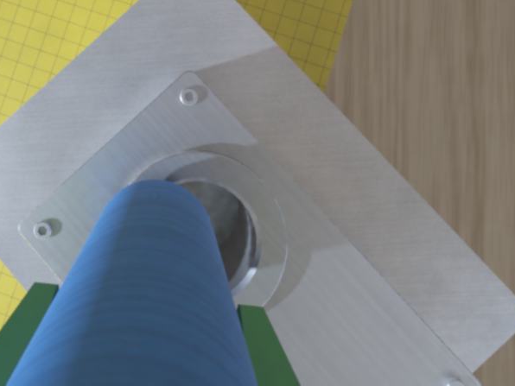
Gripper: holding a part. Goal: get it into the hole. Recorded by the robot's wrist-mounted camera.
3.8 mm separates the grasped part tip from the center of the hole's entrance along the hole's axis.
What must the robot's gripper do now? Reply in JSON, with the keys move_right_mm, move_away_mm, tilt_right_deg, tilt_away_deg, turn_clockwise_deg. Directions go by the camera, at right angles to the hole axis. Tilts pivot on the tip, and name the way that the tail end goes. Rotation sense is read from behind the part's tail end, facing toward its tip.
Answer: {"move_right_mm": 10.5, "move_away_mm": 2.5, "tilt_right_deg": 0, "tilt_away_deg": 0, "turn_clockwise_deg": 0}
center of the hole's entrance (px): (198, 241)
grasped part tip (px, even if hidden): (155, 236)
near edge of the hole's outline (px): (196, 182)
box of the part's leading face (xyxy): [105, 186, 204, 287]
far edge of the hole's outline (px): (200, 301)
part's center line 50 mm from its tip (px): (142, 350)
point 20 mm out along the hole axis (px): (203, 272)
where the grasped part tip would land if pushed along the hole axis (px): (155, 231)
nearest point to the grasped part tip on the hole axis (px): (199, 246)
